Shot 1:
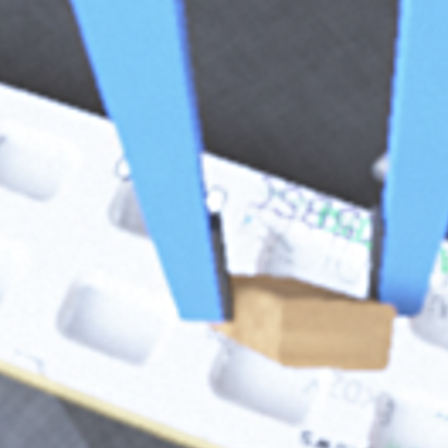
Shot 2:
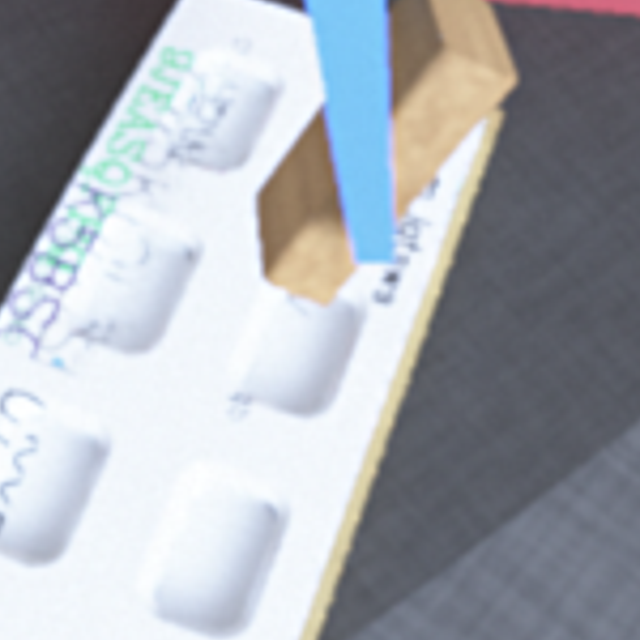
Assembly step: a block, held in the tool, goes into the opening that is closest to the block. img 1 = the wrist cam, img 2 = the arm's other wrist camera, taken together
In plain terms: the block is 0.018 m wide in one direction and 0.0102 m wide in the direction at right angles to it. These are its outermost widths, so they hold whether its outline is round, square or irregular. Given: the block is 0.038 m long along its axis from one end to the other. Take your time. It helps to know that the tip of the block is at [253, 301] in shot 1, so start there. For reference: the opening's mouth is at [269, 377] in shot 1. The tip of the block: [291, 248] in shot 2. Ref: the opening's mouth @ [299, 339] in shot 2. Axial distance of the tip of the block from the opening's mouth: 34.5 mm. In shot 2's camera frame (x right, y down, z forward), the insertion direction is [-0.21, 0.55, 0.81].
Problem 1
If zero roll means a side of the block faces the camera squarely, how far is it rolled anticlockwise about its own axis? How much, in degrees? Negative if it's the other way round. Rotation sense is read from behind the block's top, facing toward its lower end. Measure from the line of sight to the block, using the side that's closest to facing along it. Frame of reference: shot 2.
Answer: +28
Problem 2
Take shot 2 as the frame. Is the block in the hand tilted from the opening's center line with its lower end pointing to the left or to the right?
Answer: left
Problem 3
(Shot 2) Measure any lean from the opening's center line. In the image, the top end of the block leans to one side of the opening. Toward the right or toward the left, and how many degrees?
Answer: Toward the right, 27°
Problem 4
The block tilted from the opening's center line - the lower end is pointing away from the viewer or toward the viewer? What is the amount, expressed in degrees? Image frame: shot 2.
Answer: toward, 21 degrees
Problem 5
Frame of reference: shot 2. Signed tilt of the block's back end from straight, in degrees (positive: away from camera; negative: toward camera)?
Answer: +21°
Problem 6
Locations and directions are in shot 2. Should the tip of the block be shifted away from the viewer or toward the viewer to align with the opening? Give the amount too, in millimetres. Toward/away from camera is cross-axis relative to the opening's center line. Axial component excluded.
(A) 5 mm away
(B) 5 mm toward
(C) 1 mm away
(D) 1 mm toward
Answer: A
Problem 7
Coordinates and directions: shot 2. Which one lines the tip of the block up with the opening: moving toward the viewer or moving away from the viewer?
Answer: away
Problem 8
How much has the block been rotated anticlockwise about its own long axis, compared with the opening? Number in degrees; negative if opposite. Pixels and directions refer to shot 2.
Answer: +21
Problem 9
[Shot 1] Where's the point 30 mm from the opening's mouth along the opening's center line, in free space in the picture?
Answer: [278, 324]
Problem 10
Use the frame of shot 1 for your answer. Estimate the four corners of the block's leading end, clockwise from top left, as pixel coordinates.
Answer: [208, 269], [303, 276], [297, 332], [202, 327]
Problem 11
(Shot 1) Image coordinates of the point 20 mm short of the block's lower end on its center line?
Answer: [293, 318]
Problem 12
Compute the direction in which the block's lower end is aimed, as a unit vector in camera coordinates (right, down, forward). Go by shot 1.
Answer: [-0.36, -0.14, 0.92]
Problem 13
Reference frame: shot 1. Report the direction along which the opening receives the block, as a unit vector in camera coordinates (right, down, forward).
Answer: [-0.08, 0.37, 0.92]
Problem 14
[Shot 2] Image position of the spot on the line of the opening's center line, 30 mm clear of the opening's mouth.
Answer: [309, 235]
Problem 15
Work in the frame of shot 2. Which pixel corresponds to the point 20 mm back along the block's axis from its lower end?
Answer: [377, 136]
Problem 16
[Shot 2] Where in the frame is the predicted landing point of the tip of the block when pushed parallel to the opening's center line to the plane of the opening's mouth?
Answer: [283, 366]
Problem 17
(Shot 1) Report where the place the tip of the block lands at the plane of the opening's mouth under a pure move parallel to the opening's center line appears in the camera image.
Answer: [247, 365]
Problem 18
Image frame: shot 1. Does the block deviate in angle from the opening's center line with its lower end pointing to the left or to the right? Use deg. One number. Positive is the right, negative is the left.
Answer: -20
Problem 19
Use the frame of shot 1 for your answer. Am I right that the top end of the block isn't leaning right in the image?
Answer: No
